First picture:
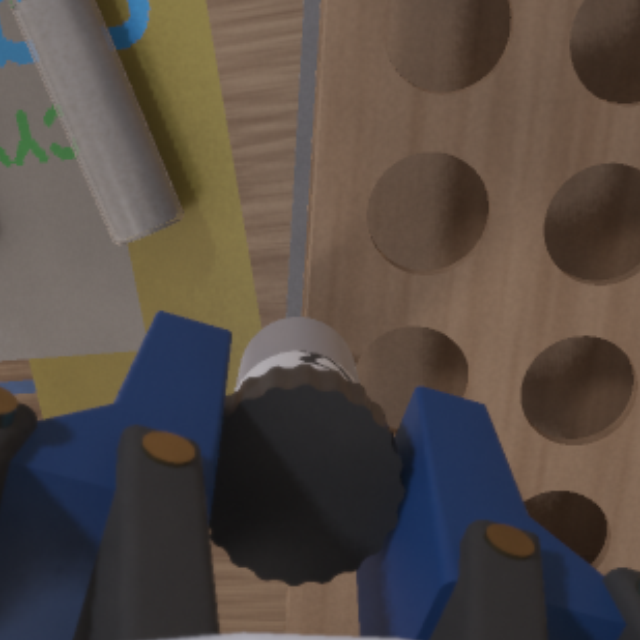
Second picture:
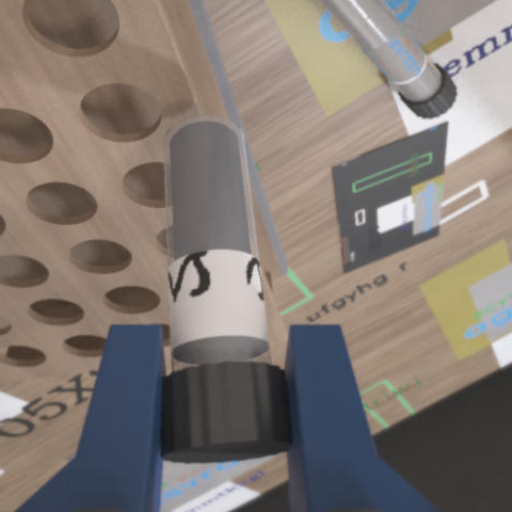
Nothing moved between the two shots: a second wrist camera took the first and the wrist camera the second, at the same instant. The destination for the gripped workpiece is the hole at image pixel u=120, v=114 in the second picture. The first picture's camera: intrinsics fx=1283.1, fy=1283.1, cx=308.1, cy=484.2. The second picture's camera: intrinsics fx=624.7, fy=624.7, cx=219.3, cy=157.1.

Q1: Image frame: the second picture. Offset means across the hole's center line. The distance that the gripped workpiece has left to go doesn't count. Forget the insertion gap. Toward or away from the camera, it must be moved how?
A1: Away from the camera
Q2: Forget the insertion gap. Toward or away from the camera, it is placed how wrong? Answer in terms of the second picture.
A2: Too much toward the camera
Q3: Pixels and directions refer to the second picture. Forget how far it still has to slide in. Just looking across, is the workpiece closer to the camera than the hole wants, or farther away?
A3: closer
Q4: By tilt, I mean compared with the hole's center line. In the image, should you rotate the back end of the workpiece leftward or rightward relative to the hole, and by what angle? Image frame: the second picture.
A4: Leftward, 3°
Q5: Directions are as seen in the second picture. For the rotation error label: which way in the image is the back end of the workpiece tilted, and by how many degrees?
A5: Right, 3°
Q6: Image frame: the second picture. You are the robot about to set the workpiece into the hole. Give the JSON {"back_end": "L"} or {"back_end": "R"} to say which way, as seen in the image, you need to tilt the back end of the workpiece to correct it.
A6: {"back_end": "L"}
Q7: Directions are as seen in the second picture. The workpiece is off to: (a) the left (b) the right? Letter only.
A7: b
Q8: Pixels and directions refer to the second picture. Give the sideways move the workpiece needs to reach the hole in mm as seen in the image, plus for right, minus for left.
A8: -18.0 mm
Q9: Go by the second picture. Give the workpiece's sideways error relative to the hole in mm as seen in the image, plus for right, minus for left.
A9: +18.0 mm
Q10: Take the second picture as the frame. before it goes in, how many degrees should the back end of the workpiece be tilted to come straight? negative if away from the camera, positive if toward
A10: +9°
